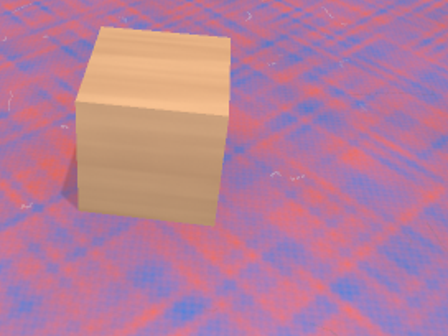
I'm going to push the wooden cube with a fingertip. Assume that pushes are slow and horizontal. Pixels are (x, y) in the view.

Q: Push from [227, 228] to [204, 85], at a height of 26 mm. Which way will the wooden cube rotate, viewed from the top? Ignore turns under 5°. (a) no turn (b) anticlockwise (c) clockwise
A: b
